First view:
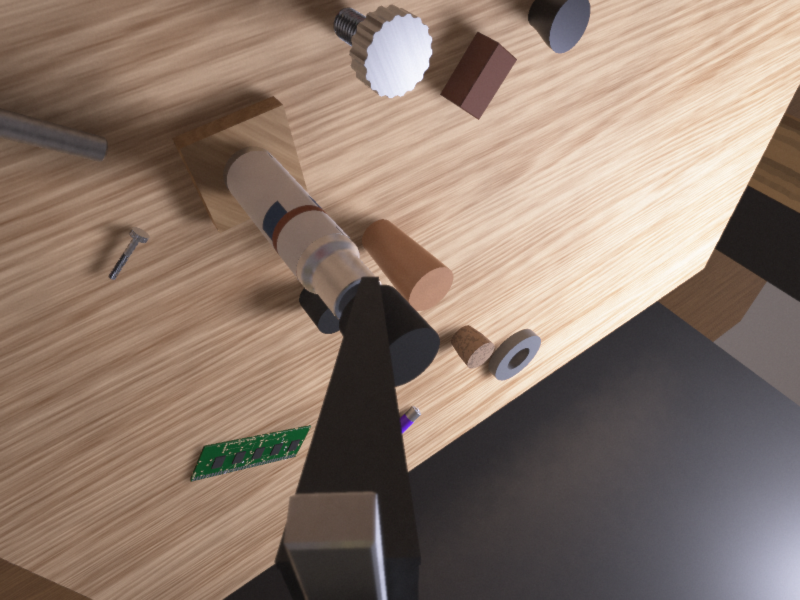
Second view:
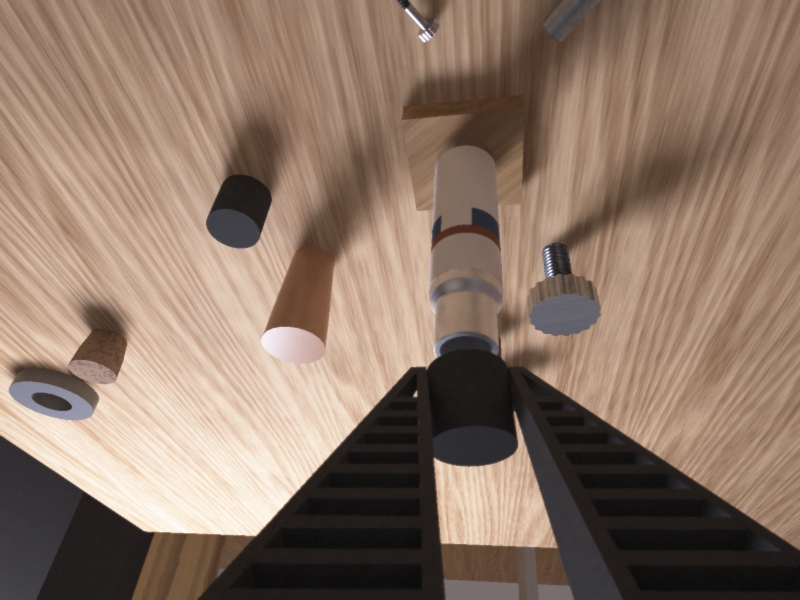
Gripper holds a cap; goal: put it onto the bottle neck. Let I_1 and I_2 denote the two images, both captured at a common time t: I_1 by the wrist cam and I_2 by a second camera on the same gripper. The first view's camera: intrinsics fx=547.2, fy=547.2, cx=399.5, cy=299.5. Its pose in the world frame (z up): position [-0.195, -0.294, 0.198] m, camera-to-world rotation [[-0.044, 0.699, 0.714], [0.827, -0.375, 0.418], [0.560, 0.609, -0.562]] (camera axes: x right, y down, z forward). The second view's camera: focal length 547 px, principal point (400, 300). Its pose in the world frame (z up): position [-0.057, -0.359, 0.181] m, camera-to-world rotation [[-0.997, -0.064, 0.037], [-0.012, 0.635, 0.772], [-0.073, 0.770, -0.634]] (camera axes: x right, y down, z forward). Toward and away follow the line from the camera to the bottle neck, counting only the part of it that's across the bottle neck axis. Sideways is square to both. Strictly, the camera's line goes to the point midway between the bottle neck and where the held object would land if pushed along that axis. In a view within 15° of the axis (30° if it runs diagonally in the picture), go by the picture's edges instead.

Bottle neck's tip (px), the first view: (358, 300)
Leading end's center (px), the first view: (369, 312)
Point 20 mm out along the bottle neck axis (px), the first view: (393, 341)
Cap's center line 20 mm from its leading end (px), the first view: (404, 353)
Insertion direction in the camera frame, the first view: [-0.56, -0.61, 0.56]
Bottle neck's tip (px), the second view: (466, 351)
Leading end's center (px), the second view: (466, 371)
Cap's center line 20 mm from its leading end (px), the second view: (472, 439)
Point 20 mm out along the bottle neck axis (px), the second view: (466, 416)
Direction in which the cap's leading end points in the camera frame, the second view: [0.01, -0.75, 0.66]
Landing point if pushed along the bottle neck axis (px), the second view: (466, 351)
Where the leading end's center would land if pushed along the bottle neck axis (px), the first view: (358, 299)
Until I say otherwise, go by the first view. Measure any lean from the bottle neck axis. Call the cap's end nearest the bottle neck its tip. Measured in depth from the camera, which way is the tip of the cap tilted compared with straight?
Away from the camera
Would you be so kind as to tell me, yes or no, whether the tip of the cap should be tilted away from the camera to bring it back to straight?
No
